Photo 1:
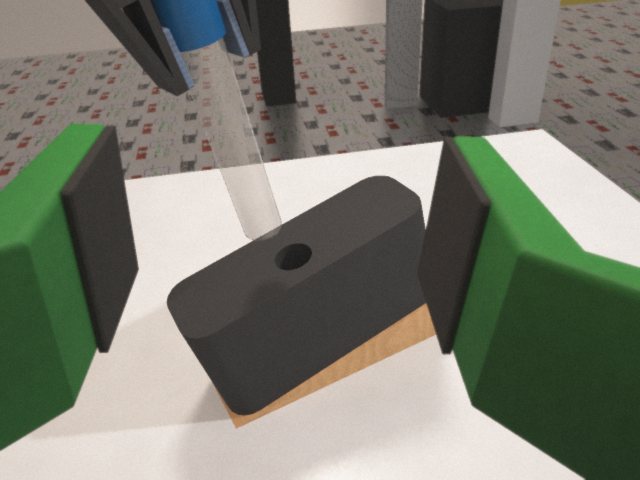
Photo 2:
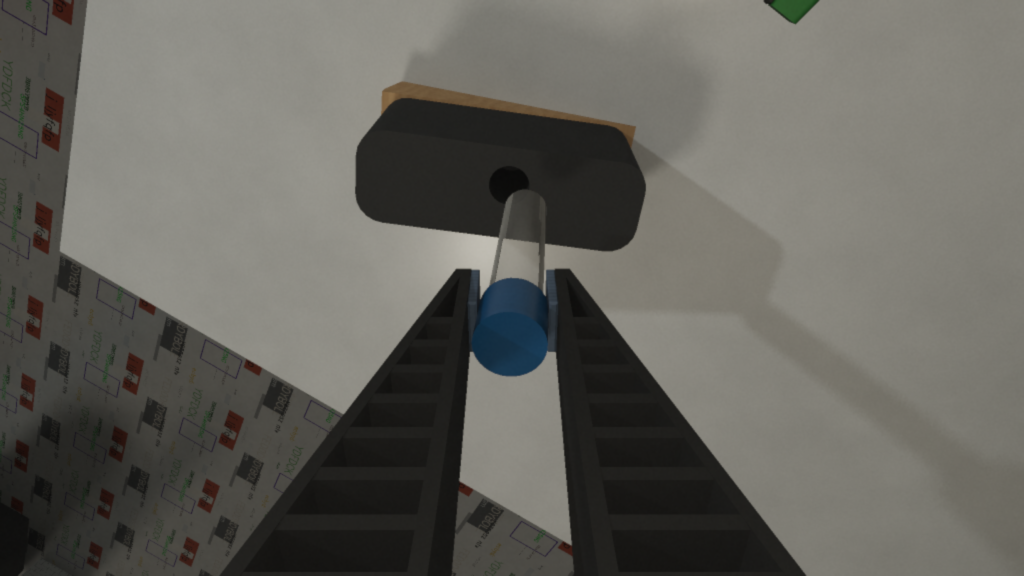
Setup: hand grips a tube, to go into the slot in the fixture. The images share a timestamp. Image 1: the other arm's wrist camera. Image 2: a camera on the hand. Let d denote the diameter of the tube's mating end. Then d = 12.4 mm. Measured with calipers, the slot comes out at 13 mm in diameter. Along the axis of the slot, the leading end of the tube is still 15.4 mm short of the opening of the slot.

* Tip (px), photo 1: (263, 229)
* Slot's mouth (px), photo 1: (293, 256)
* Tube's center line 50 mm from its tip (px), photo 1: (212, 82)
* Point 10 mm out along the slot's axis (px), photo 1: (284, 234)
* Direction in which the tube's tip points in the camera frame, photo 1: [0.20, 0.74, 0.64]
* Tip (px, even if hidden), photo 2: (525, 208)
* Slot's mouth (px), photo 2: (509, 185)
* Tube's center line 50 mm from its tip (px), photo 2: (516, 284)
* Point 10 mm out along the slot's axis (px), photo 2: (508, 196)
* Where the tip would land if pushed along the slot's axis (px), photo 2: (526, 190)
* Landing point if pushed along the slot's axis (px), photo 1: (277, 263)
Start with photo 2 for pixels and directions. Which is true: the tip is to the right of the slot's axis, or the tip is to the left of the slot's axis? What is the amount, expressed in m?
Right, 0.0055 m
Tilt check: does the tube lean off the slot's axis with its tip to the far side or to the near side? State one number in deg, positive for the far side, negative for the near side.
2
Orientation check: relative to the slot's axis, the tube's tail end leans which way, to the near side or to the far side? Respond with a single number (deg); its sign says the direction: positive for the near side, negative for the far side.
2
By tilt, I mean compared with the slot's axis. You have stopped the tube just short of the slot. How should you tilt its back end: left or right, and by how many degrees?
Right, 2°
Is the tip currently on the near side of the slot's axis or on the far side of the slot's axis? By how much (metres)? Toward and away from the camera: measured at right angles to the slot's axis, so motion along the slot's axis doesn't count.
Far side, 0.0012 m
